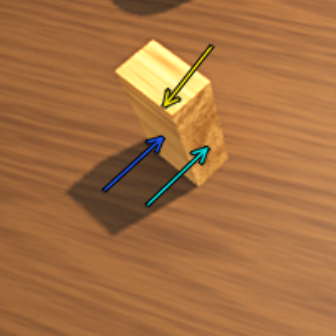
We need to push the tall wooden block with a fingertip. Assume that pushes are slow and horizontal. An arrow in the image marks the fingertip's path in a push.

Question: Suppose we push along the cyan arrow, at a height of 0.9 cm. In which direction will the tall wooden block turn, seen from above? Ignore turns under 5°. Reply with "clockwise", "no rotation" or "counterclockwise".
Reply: counterclockwise
